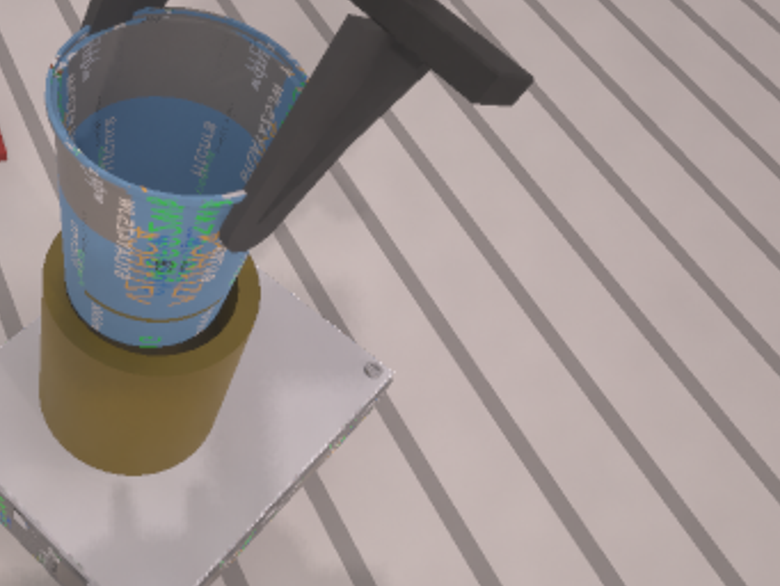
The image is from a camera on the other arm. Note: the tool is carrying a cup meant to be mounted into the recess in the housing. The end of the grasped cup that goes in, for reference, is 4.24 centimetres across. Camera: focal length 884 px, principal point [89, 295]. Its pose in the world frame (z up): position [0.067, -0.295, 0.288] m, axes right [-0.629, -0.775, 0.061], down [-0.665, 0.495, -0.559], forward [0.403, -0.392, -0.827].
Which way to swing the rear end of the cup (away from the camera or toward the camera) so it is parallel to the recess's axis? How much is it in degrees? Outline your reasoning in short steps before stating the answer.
If it were straight, the cup would be seen about 36° from end-on
It's seen about 36° from end-on
Its rear end leans 36 - 36 = 0°
Answer: 0 degrees

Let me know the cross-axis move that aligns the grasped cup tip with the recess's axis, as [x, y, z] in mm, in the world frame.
[-0.1, -2.8, 0.0]

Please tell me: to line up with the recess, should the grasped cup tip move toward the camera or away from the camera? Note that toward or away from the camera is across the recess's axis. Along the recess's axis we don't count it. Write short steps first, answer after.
Lower end at [145, 278], recess at [151, 280]
Gap along the axis ≈ 3.1 mm
Pushed straight in, it lands at [143, 285]
Its miss has a component of 6.4 px toward the camera
Scale that way ≈ 3.03 px/mm
Offset = 6.4 / 3.03 = 2.1 mm
Answer: away

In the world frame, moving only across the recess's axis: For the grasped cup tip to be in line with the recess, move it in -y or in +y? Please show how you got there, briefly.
Move right ≈ 1.8 mm, along [-0.77, -0.64, 0.00]
Move away from the camera ≈ 2.1 mm, along [0.64, -0.77, 0.00]
y: 1.8 × -0.64 + 2.1 × -0.77 = -2.8 mm
Answer: -y

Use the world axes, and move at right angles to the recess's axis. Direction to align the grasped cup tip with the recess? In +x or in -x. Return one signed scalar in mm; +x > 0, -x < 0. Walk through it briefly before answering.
Move right ≈ 1.8 mm, along [-0.77, -0.64, 0.00]
Move away from the camera ≈ 2.1 mm, along [0.64, -0.77, 0.00]
x: 1.8 × -0.77 + 2.1 × 0.64 = 0.0 mm
Answer: 0.0

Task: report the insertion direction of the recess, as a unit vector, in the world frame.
[0.00, 0.00, -1.00]
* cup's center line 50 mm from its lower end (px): [172, 146]
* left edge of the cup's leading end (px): [67, 262]
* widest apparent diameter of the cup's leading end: 159 px
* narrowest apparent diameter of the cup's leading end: 128 px
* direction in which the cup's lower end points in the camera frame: [-0.07, 0.56, 0.82]
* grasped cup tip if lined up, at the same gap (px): [153, 273]
